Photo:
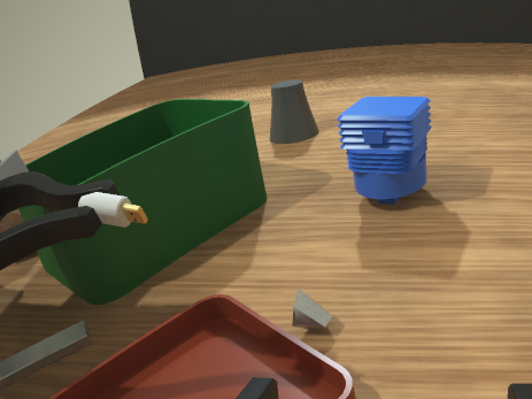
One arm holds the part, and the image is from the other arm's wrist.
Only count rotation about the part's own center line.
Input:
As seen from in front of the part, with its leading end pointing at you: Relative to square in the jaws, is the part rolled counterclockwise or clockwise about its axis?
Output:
Counterclockwise
